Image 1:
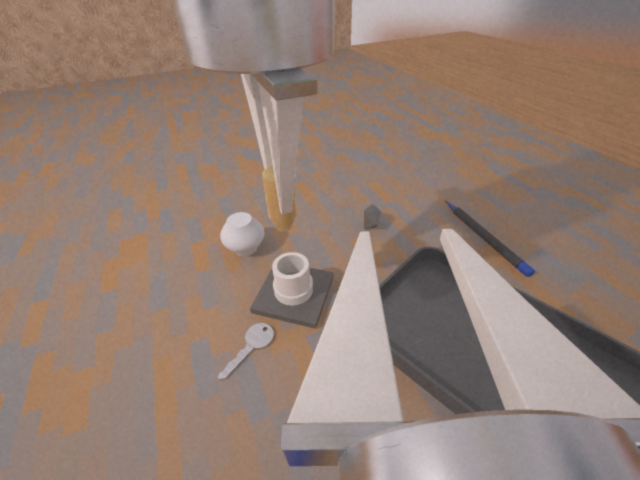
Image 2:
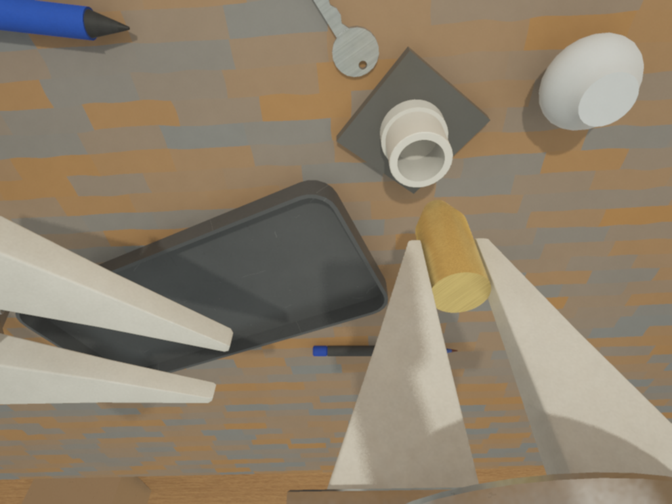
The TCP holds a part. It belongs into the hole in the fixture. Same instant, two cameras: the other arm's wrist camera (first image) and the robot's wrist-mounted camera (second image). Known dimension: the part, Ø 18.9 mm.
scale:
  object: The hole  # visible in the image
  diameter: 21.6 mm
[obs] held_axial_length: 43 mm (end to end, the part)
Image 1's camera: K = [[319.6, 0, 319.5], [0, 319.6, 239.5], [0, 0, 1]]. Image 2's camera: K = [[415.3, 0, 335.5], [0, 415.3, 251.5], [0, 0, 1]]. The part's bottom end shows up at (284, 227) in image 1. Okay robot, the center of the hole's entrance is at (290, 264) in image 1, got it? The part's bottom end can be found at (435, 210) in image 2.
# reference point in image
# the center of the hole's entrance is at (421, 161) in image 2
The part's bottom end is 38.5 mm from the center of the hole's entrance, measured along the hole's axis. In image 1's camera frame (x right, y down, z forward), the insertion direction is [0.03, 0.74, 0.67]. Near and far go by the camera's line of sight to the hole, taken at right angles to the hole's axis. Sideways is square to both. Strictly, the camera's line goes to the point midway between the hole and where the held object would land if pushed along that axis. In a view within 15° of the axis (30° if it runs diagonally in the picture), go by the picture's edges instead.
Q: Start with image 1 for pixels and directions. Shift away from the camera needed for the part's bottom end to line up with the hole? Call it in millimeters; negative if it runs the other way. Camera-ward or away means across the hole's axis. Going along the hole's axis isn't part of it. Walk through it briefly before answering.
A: Image 1: leading end at (284, 227), hole at (290, 264)
Image 2: leading end at (435, 210), hole at (421, 161)
Let g be the gap along the axis, d the offset away from image 1's camera, and s the offset to the right in image 1
s ≈ -1.1 mm
In image 1 it looks 26.5 mm out along the axis: 0.7 g + 0.72 d = 26.5
In image 2 it looks 0.1 mm across the axis (right is positive): 0.84 d - 0.54 s = 0.1
Solving: g = 38.5 mm, d = -0.6 mm
Final answer: 0.6

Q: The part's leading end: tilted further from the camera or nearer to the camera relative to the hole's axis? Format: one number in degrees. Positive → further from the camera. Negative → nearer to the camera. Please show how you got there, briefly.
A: If it were straight, the part would be seen about 51° from end-on
It's seen about 51° from end-on
Its rear end leans 51 - 51 = 0°
Final answer: 0
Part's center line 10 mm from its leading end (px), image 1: (282, 215)
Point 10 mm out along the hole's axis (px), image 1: (289, 255)
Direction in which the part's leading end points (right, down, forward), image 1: [0.02, 0.75, 0.66]
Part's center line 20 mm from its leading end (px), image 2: (445, 244)
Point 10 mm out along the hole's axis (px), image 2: (424, 173)
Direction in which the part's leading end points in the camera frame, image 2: [0.00, -0.68, 0.73]
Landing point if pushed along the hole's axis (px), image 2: (420, 159)
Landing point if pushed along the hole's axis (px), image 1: (289, 265)
